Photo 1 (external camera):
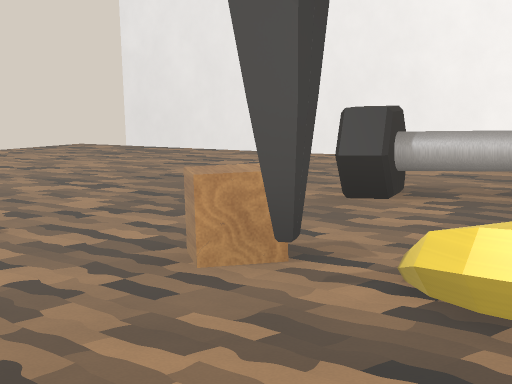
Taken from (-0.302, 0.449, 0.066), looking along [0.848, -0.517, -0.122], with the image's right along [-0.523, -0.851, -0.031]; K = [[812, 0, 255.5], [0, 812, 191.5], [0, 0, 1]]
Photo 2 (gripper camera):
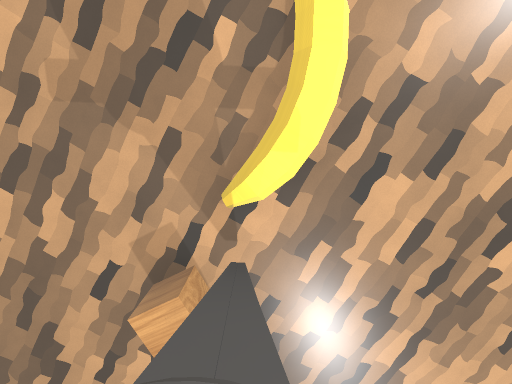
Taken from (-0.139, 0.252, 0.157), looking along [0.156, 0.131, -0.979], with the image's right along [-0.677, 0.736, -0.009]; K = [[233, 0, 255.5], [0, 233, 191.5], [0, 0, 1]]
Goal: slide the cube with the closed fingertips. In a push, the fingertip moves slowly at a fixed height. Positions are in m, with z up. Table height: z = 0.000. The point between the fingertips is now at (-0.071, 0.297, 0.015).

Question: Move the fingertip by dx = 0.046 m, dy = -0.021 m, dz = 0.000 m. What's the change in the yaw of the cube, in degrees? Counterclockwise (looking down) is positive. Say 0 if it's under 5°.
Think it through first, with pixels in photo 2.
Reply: The push goes from (238, 265) to (169, 291).
In photo 2, it goes mostly left.
The center of mass is at (178, 310).
The push's line passes above the center of mass.
Pushing left, above the center of mass, turns it counterclockwise.
Answer: 45

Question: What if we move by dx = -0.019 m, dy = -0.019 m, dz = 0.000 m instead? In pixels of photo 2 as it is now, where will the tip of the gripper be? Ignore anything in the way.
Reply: (235, 227)
